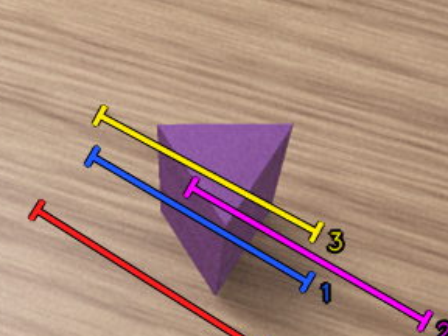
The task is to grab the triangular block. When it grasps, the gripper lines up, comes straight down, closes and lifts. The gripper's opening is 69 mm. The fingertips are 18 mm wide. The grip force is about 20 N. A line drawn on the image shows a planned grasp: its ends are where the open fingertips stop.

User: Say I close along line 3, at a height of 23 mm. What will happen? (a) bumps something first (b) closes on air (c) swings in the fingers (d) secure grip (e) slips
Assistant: d
